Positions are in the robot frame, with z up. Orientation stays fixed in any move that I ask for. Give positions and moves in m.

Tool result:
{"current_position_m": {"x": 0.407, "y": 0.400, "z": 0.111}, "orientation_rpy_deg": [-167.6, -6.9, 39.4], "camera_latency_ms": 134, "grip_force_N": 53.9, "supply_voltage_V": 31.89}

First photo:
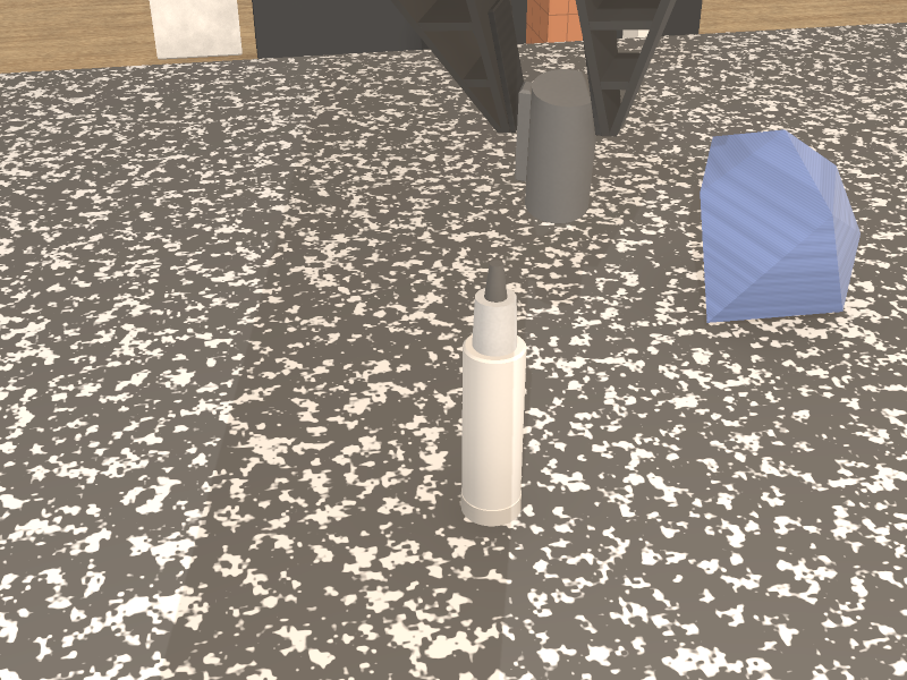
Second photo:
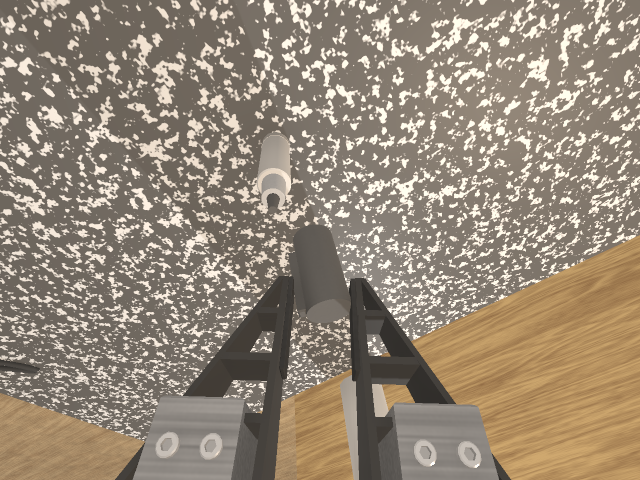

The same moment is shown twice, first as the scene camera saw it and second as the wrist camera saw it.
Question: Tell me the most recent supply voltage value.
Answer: 31.89 V
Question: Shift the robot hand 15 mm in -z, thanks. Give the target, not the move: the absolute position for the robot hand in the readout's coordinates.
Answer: {"x": 0.407, "y": 0.400, "z": 0.096}
